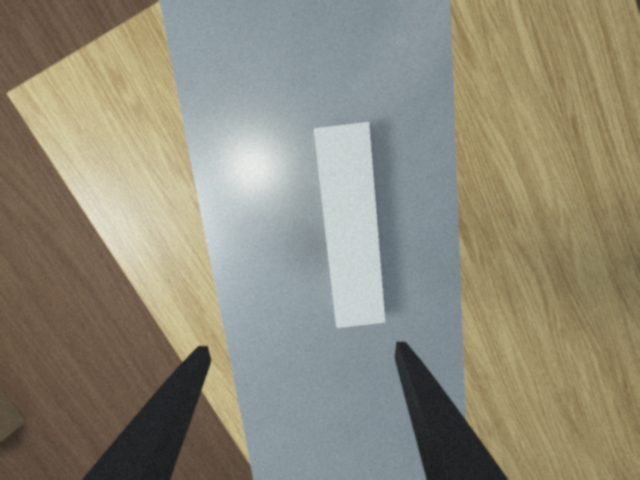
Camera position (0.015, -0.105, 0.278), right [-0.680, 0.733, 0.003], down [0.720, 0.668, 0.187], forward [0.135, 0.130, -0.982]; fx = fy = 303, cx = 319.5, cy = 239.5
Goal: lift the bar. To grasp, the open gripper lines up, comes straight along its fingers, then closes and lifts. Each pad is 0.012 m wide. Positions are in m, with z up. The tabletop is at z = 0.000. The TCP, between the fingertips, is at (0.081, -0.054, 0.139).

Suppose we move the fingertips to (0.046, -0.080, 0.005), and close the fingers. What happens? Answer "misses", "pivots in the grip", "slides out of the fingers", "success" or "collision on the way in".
collision on the way in

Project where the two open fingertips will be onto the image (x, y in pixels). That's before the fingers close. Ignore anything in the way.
(264, 227) and (366, 225)
